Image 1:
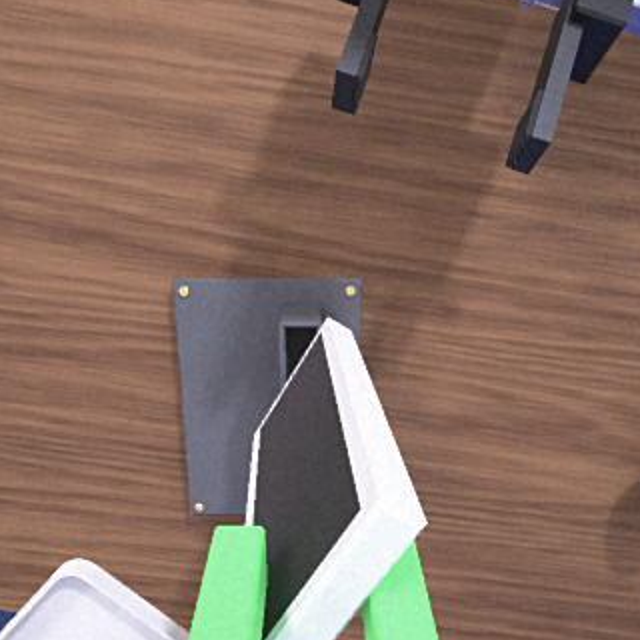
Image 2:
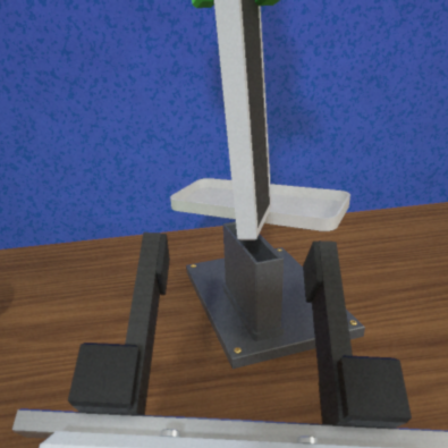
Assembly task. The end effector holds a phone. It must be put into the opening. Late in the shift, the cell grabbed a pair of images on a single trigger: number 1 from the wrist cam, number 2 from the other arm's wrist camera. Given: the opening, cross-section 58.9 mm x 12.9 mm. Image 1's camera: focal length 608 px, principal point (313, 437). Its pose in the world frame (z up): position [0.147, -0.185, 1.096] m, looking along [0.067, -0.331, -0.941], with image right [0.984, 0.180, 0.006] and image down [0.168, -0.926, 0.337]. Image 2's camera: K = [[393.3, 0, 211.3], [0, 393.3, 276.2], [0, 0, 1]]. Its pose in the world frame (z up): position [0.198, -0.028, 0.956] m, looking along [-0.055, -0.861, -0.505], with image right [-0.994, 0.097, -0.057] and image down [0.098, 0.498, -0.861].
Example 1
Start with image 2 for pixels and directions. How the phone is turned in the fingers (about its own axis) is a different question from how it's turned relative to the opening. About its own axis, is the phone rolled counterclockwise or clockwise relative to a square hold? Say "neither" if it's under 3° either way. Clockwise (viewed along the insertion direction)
clockwise
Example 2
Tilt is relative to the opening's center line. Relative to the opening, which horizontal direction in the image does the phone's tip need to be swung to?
Left
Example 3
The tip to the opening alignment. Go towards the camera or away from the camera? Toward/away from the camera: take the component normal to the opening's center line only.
away
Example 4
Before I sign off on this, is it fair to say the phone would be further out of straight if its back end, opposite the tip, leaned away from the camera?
Yes
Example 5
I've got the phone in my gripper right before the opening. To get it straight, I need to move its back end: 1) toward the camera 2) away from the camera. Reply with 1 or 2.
1
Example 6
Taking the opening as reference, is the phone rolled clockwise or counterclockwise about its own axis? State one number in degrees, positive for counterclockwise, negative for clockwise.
-31
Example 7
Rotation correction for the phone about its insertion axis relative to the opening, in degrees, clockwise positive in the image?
-31
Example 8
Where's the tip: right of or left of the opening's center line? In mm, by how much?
right, 3.7 mm
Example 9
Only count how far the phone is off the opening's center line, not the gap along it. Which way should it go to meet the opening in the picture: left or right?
Left
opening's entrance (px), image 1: (301, 398)
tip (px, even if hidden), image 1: (300, 383)
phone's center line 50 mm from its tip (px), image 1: (305, 436)
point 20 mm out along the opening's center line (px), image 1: (300, 412)
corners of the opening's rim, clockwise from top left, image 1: (285, 328), (316, 328), (316, 463), (287, 463)
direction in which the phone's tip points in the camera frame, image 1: [-0.05, -0.42, 0.91]
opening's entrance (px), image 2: (250, 239)
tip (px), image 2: (256, 223)
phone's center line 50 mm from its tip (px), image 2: (249, 136)
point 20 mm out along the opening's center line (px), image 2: (250, 209)
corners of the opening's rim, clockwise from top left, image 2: (226, 224), (244, 221), (278, 257), (258, 261)
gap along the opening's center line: 15.0 mm
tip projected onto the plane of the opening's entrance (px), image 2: (256, 245)
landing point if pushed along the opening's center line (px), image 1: (301, 374)
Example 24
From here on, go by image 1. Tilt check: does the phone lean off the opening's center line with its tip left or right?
left
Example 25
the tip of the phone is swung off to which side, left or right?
left
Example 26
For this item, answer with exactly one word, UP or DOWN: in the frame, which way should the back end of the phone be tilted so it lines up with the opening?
UP
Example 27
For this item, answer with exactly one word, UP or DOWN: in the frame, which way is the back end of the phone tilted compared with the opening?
DOWN
